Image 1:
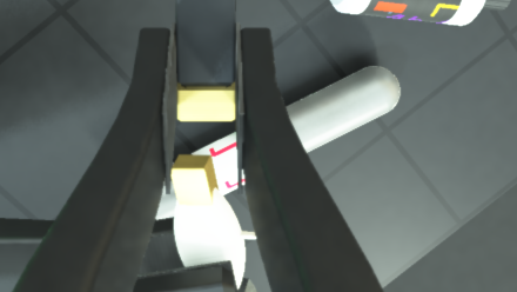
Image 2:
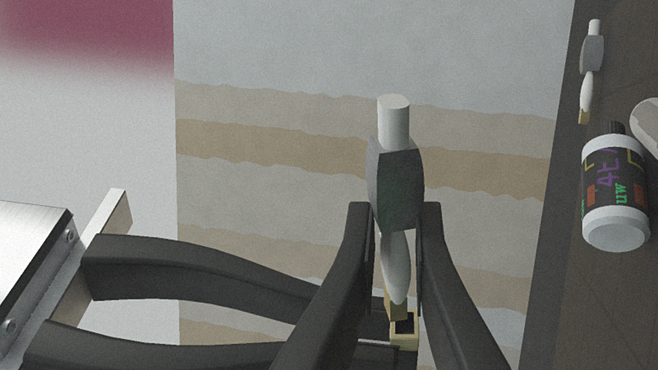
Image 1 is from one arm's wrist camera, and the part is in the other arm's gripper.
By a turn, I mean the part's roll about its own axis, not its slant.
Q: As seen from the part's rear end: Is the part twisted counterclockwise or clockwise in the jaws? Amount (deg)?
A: counterclockwise, 16°

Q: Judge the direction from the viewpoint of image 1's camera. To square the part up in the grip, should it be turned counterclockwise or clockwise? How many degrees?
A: counterclockwise, 16°

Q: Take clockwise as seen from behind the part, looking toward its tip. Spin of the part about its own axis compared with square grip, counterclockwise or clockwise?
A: counterclockwise
